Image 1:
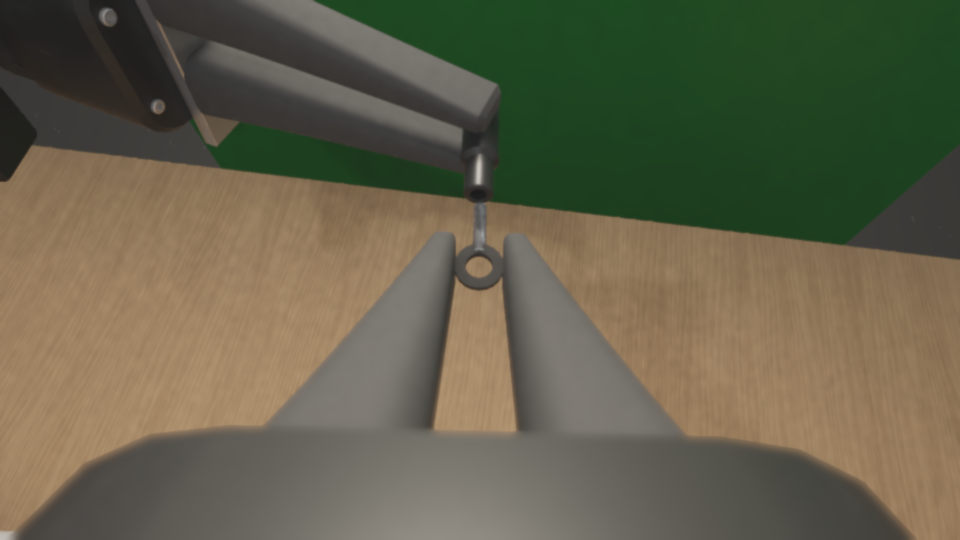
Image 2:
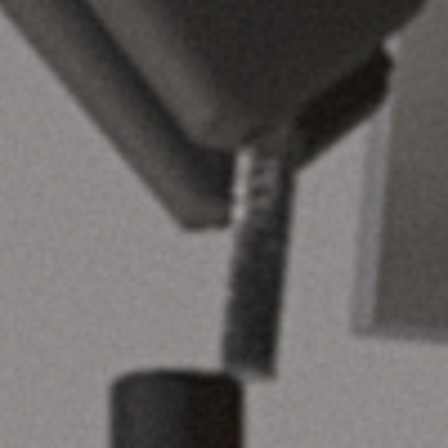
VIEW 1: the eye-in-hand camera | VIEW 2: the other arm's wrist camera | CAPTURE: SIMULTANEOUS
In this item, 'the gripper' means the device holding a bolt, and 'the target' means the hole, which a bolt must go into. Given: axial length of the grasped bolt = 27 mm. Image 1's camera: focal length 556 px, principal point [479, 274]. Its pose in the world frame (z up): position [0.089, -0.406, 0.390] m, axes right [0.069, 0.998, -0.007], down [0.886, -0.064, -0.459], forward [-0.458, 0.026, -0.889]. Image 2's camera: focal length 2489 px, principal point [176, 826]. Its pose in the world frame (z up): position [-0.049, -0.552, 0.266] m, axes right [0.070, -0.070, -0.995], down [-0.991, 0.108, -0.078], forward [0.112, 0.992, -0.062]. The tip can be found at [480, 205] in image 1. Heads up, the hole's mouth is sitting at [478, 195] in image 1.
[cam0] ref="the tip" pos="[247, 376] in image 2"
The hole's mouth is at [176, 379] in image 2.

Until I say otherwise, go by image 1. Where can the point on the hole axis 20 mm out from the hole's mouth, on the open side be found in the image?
[476, 252]

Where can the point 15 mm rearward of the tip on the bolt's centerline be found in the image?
[479, 251]

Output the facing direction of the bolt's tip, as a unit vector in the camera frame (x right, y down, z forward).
[0.02, -0.90, 0.43]

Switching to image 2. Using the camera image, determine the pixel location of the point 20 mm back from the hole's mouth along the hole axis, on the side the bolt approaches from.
[176, 61]

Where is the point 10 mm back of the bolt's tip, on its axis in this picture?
[263, 219]

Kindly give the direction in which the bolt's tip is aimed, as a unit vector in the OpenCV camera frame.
[-0.11, 0.99, -0.02]

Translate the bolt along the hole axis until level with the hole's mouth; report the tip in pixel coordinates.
[247, 382]

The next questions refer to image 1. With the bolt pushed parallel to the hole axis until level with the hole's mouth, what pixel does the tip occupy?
[480, 205]

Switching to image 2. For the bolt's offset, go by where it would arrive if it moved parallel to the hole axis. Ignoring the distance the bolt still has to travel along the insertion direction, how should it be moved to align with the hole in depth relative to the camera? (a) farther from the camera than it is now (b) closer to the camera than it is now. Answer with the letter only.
b

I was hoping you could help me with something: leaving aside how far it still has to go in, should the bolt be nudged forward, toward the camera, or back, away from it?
forward

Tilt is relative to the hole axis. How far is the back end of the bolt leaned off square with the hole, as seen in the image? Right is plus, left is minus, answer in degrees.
6°

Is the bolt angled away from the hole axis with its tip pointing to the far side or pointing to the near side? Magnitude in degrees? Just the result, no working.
1° to the near side

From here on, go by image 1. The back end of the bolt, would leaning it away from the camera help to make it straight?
No

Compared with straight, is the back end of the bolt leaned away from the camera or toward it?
Away from the camera
